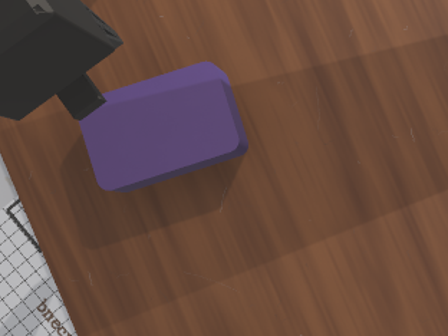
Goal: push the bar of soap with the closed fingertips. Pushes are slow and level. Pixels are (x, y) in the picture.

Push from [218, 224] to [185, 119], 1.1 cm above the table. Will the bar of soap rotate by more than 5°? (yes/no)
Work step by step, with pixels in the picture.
In the picture, it goes mostly up.
The center of mass is at [164, 128].
The push's line passes right of the center of mass.
Pushing up, right of the center of mass, turns it counterclockwise.
Answer: yes
